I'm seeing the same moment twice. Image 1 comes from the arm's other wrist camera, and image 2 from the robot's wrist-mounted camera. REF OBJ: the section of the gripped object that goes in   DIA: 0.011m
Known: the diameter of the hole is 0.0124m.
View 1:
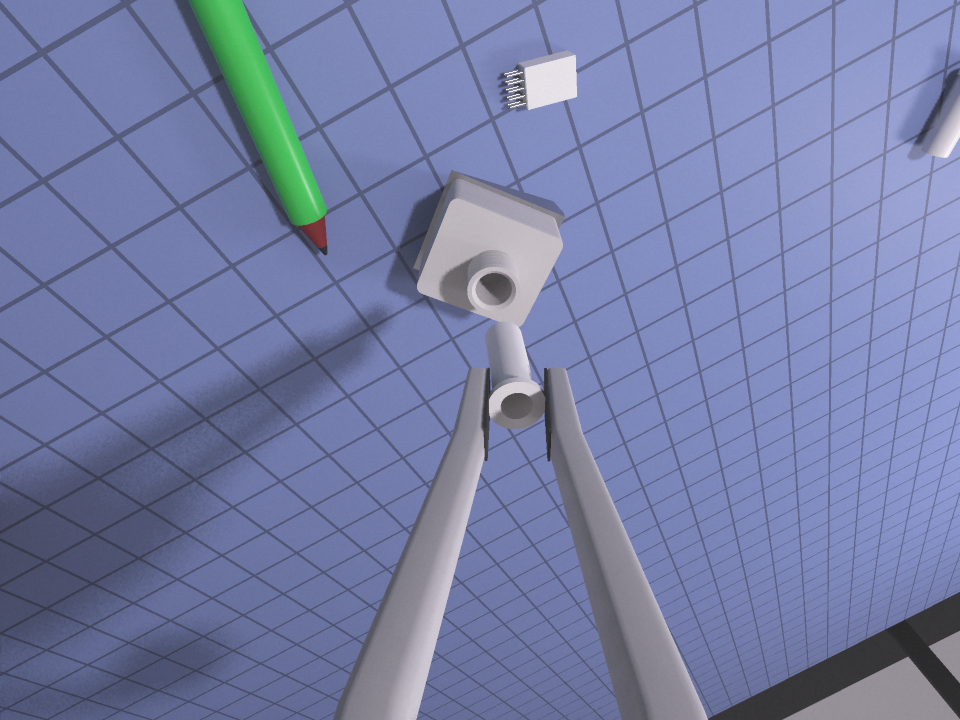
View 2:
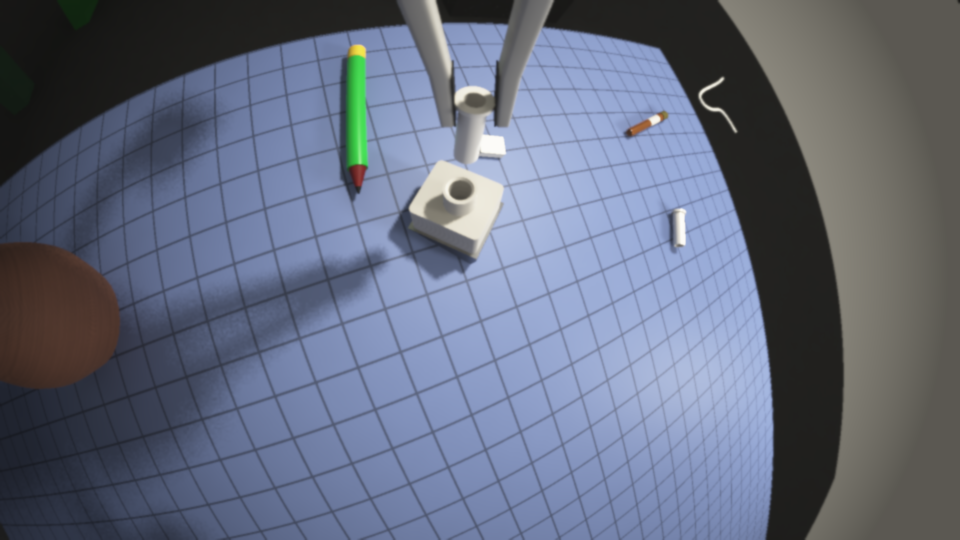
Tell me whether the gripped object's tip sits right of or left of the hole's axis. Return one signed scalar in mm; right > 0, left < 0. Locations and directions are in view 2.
2.0
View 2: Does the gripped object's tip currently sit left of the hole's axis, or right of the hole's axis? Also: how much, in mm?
right, 2.0 mm
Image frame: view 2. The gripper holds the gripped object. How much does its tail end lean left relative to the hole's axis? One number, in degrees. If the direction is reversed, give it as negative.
-3
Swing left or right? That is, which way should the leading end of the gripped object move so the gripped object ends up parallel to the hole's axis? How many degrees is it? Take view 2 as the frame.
right, 3 deg
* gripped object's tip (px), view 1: (503, 337)
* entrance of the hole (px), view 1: (493, 291)
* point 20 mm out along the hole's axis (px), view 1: (495, 320)
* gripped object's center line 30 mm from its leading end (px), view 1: (515, 397)
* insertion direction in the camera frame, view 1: [-0.01, -0.55, 0.84]
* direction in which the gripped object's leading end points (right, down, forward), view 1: [-0.07, -0.54, 0.84]
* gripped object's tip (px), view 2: (465, 154)
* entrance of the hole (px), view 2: (460, 188)
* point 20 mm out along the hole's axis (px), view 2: (460, 166)
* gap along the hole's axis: 30.3 mm
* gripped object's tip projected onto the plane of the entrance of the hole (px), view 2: (463, 189)
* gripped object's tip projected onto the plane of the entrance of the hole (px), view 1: (499, 291)
